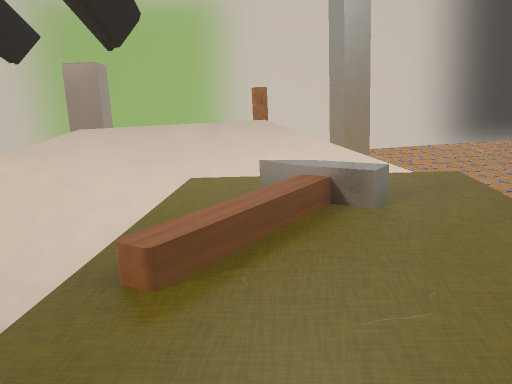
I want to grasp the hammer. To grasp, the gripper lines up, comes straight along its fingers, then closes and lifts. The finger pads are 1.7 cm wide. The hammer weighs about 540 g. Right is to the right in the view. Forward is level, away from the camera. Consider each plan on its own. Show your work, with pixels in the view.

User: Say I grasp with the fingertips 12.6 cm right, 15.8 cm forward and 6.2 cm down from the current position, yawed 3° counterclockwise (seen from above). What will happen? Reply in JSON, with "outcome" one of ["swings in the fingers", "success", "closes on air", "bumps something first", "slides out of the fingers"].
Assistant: Open fingertips: [289, 140] and [366, 142]
Their height above the table: 4.4 cm
Way in: clear.
Between the pads: nothing. They close 1.5 cm short of it.
Answer: {"outcome": "closes on air"}

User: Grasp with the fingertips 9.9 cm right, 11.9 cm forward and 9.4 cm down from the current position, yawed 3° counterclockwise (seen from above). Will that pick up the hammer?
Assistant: Open fingertips: [259, 190] and [340, 198]
Their height above the table: 1.2 cm
Way in: clear.
The fingers overlap it by 2.0 cm from their tips.
Width at the pads: 2.4 cm
Once gripped, the pads press on it head-on.
Weight: about 540 g
Center of mass: [321, 184]
The pads can hold that.
Answer: Yes.

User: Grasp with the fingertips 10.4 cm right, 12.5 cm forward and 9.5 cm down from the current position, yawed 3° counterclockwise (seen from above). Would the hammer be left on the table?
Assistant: Open fingertips: [265, 190] and [344, 198]
Their height above the table: 1.1 cm
Way in: clear.
The fingers overlap it by 2.2 cm from their tips.
Width at the pads: 2.4 cm
Once gripped, the pads press on it head-on.
Weight: about 540 g
Center of mass: [321, 184]
The pads can hold that.
Answer: No.
